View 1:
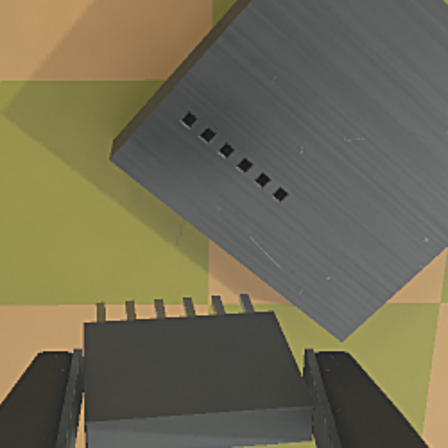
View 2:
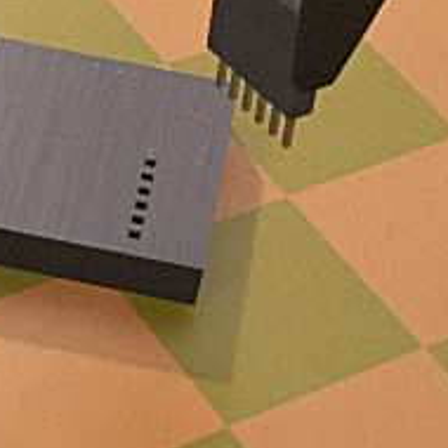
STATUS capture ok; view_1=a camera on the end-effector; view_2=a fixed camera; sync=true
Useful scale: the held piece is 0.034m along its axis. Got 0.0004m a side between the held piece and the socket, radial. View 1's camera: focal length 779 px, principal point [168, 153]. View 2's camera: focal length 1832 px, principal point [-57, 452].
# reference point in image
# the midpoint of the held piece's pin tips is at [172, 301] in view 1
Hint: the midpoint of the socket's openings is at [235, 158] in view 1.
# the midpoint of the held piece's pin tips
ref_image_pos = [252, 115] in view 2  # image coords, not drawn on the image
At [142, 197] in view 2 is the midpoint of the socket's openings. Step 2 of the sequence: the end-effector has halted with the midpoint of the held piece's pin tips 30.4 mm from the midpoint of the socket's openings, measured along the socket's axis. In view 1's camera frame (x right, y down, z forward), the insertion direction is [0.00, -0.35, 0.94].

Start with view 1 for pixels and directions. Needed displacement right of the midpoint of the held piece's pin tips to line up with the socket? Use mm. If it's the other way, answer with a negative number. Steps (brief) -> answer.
Leading end at [172, 301], socket at [235, 158]
Gap along the axis ≈ 30.4 mm
Pushed straight in, it lands at [172, 226]
Its miss has a component of 70.2 px left
Scale that way ≈ 4.78 px/mm
Offset = 70.2 / 4.78 = 14.7 mm
=> 14.7
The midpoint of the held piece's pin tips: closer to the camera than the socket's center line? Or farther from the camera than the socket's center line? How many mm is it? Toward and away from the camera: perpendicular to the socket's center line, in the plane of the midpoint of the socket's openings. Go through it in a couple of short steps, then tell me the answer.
View 1: leading end at [172, 301], socket at [235, 158]
View 2: leading end at [252, 115], socket at [142, 197]
Let g be the gap along the axis, d the offset away from view 1's camera, and s the offset to the right in view 1
s ≈ -14.7 mm
In view 1 it looks 22.3 mm out along the axis: 0.37 g + 0.92 d + 0.12 s = 22.3
In view 2 it looks 22.4 mm out along the axis: 0.74 g + 0.49 d + 0.47 s = 22.4
Solving: g = 30.4 mm, d = 13.9 mm
=> Farther, 13.9 mm
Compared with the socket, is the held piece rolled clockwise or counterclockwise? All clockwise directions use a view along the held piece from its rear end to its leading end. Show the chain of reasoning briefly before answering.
Across its leading end, its midline runs from [96, 306] to [247, 297]
Matched to the socket, that would run from [113, 260] to [228, 340]
So it's rolled about 41° counterclockwise
=> Counterclockwise
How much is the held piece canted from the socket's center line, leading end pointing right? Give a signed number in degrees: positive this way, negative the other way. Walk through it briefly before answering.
Leading end at [172, 301]
30 mm back along its center line: [197, 414]
If it were straight, that would be at [173, 415]
The difference has a component of 23.2 px right
At about 7.11 px/mm, that's 23.2 / 7.11 = 3.3 mm
Its rear end leans asin(3.3 / 30) = 6° that way, so its leading end points left
=> -6
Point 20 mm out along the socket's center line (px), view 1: [244, 197]
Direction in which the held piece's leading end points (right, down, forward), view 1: [-0.11, -0.35, 0.93]
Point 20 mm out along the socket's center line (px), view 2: [155, 133]
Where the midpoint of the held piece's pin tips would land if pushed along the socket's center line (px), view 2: [227, 214]
